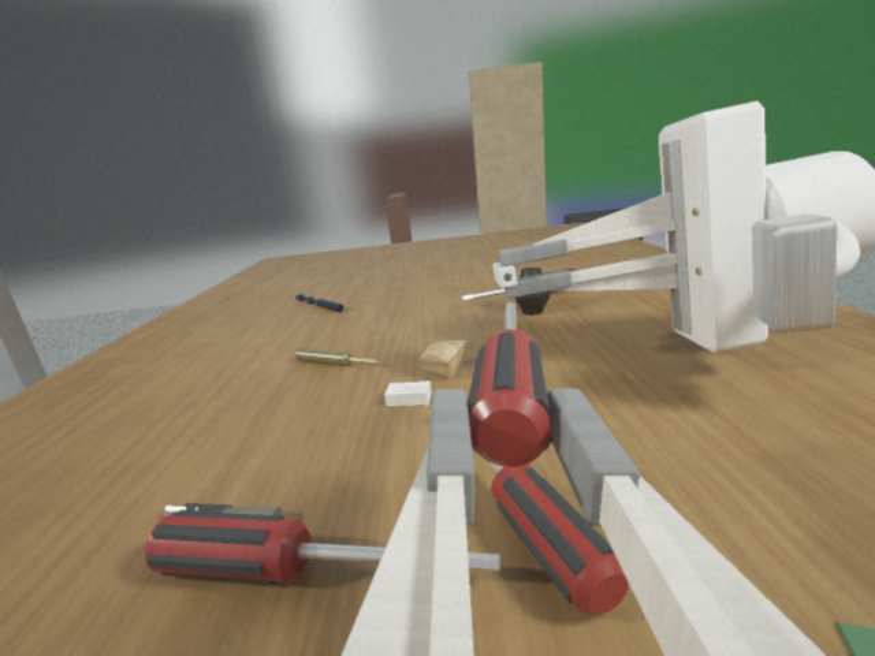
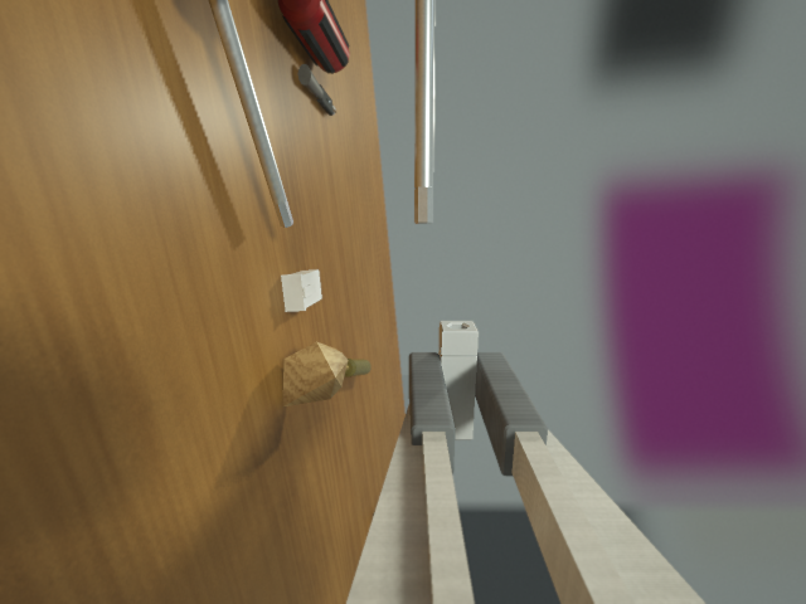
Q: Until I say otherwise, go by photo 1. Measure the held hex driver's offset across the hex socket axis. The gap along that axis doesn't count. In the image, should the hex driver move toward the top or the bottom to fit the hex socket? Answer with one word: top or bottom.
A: top

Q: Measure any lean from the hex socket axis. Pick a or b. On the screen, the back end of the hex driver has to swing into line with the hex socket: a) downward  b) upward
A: b

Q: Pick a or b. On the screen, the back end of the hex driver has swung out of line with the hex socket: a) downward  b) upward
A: a

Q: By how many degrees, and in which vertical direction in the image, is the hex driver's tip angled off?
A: 2° up

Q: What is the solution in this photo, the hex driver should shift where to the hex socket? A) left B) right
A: B

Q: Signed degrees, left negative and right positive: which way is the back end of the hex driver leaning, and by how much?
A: -8°

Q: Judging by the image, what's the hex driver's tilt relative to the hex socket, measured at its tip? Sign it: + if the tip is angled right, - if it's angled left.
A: 8°
